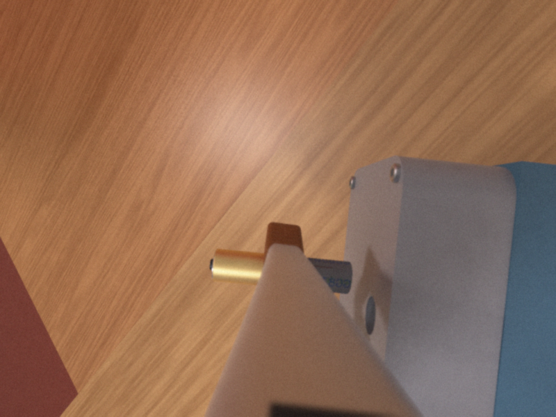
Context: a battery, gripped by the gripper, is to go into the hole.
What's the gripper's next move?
Move the battery 11.0 mm toward the bottom of the picture and 5.4 mm nearer to the camera. Then guide it straight in.
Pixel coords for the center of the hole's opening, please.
(370, 315)
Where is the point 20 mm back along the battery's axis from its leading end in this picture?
(288, 271)
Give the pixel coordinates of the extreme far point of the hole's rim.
(365, 314)
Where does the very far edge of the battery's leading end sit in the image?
(346, 278)
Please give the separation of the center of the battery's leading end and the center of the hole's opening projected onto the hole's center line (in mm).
6.1 mm
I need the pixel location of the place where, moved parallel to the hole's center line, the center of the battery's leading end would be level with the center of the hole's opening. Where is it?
(367, 279)
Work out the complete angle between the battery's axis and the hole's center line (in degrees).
0°
